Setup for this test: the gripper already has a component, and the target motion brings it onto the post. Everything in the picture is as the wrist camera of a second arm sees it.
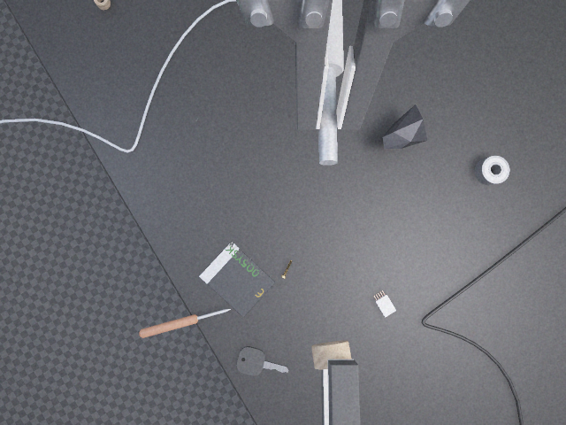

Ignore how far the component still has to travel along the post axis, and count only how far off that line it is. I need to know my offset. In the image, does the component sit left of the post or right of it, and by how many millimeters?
Left of it, 0.7 mm
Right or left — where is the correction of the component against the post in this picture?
Right
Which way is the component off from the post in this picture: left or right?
left
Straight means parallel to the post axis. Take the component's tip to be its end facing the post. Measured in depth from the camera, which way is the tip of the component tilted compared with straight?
Away from the camera
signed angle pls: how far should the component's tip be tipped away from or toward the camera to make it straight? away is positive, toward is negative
-6°
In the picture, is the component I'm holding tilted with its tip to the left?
Yes
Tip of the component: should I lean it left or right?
Right.
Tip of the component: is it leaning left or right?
Left.
